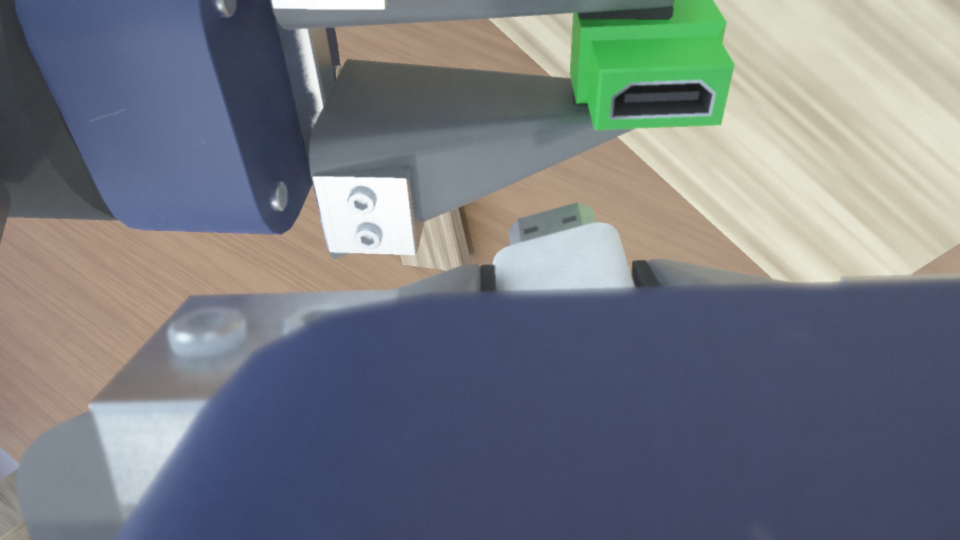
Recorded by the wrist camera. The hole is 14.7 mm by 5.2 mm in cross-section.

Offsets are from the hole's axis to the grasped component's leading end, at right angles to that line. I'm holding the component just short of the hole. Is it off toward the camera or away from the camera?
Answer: It's off away from the camera.

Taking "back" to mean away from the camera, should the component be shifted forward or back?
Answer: forward

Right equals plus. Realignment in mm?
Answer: 21.1 mm

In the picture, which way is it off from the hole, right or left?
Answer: left

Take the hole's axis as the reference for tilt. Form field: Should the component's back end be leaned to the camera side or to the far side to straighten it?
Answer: The back end should be leaned 3.1° to the far side.

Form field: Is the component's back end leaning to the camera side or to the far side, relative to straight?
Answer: The back end leans 3.1° to the camera side.

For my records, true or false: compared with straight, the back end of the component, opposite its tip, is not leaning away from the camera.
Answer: True

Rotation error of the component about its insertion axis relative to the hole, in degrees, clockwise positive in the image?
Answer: -15.8

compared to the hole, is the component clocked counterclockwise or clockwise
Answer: counterclockwise

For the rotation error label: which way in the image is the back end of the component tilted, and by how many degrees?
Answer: Right, 1.9°

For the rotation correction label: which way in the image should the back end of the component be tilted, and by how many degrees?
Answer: Left, 1.9°
